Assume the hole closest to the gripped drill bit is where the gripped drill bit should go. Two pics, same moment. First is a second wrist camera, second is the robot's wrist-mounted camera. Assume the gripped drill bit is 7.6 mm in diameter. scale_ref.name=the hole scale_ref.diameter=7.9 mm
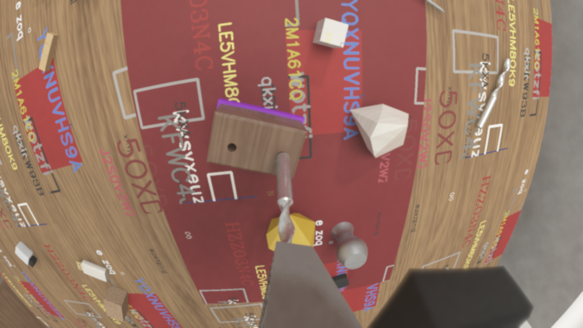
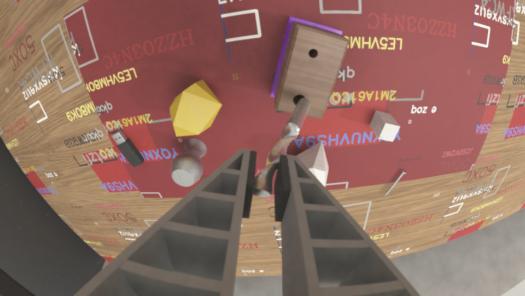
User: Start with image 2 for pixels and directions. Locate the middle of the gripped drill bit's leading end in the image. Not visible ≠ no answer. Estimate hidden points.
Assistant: (304, 103)

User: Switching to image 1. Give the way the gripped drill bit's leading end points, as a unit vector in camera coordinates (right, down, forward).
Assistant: [-0.05, -0.68, 0.74]

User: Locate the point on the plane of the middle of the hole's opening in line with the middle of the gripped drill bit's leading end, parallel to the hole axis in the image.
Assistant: (282, 153)

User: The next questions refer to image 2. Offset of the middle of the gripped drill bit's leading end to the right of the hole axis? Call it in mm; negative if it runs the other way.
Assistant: +2.7

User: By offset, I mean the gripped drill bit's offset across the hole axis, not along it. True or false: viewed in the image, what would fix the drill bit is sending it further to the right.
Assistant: False

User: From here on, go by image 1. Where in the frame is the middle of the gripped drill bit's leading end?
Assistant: (282, 156)

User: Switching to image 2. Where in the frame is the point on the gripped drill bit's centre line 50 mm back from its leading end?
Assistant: (282, 147)

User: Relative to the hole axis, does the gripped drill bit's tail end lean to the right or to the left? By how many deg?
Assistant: left, 16°

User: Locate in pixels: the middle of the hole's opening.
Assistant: (299, 100)

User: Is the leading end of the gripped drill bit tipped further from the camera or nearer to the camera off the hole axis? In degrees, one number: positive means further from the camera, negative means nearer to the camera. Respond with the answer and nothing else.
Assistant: +8

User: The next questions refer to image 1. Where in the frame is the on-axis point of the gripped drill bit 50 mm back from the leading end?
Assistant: (286, 229)

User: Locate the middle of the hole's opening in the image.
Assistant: (282, 157)

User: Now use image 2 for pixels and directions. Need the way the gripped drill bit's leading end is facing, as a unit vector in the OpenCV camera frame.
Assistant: [0.34, -0.54, 0.77]

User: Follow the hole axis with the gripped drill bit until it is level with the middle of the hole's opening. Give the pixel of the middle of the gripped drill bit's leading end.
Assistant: (303, 100)

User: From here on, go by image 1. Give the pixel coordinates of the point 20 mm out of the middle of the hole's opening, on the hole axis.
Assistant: (285, 172)

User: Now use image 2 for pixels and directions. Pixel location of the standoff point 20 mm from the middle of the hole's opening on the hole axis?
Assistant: (303, 115)

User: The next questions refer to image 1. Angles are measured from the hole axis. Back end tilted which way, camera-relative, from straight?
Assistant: Away from the camera.

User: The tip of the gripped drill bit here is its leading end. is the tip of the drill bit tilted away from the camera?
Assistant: no
